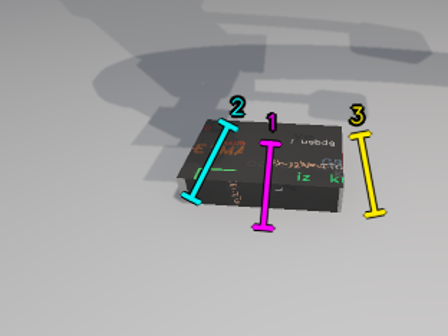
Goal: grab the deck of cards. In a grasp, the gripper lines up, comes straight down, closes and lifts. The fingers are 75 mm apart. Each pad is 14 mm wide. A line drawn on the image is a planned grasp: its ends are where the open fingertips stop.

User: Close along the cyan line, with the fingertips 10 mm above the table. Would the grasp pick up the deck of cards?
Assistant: Yes.
